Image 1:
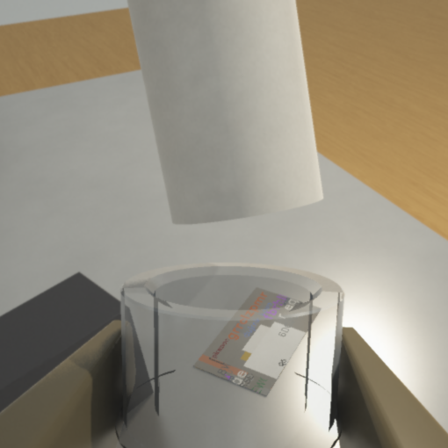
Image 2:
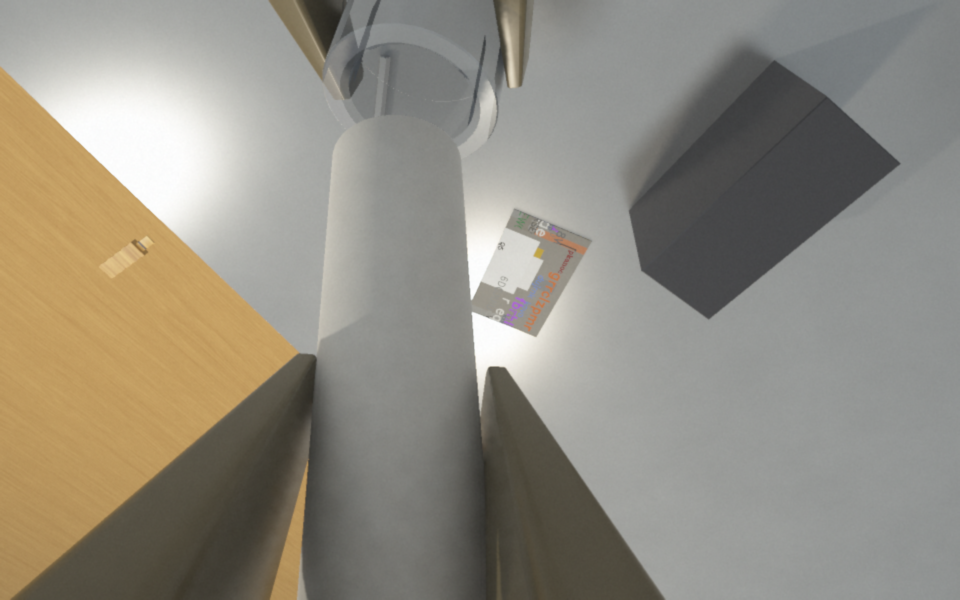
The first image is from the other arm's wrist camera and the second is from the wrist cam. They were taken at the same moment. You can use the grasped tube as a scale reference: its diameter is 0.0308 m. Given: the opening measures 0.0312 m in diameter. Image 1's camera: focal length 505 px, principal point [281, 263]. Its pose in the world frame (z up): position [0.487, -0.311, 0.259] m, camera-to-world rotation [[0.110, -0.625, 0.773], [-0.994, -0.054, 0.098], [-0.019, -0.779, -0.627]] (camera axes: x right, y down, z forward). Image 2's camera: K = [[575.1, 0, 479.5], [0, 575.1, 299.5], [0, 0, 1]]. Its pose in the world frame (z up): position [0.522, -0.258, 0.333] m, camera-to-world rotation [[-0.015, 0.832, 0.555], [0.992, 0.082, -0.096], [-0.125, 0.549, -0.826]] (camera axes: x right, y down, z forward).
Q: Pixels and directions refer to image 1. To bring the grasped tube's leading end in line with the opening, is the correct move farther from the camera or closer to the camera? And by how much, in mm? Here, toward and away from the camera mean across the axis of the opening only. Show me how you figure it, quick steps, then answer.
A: Image 1: tip at [248, 209], opening at [234, 284]
Image 2: tip at [397, 164], opening at [410, 104]
Let g be the gap along the axis, d the offset away from image 1's camera, and s the offset to the right in image 1
s ≈ 2.3 mm
In image 1 it looks 15.3 mm out along the axis: 0.97 g + 0.24 d = 15.3
In image 2 it looks 0.7 mm across the axis (right is positive): 0.5 d - 0.87 s = 0.7
Solving: g = 14.4 mm, d = 5.4 mm
Answer: closer, 5.4 mm
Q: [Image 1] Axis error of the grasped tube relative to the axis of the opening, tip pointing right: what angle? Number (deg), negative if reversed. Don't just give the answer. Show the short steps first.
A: Tip at [248, 209]
30 mm back along its center line: [221, 54]
If it were straight, that would be at [252, 52]
The difference has a component of 31.3 px left
At about 5.25 px/mm, that's 31.3 / 5.25 = 6.0 mm
Its tail end leans asin(6.0 / 30) = 12° that way, so its tip points right
Answer: 12
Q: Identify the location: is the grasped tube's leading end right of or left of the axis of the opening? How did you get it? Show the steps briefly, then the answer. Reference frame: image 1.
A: Tip at [248, 209], opening at [234, 284]
Gap along the axis ≈ 14.4 mm
Pushed straight in, it lands at [246, 278]
Its miss has a component of 11.2 px right
Scale that way ≈ 4.93 px/mm
Offset = 11.2 / 4.93 = 2.3 mm
Answer: right
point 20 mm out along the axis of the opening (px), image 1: [237, 182]
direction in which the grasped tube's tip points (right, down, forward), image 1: [0.16, 0.97, 0.20]
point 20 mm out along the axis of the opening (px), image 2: [394, 166]
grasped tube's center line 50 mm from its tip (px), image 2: [397, 351]
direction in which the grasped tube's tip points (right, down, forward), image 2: [-0.07, -0.86, 0.51]
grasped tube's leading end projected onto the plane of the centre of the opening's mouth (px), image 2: [408, 121]
